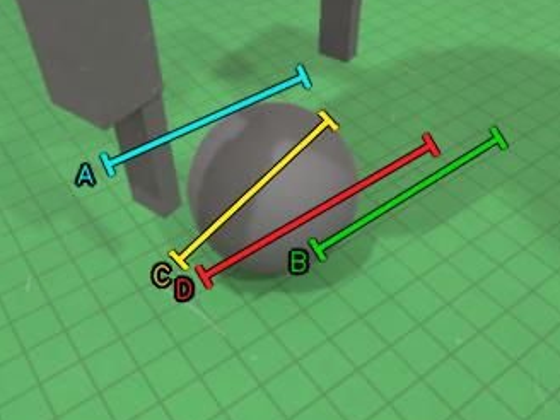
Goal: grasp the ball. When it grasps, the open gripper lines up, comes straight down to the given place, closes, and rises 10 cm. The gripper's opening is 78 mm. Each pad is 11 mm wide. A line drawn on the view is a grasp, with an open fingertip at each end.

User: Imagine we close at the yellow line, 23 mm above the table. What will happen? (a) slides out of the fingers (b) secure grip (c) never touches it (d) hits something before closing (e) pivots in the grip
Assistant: b
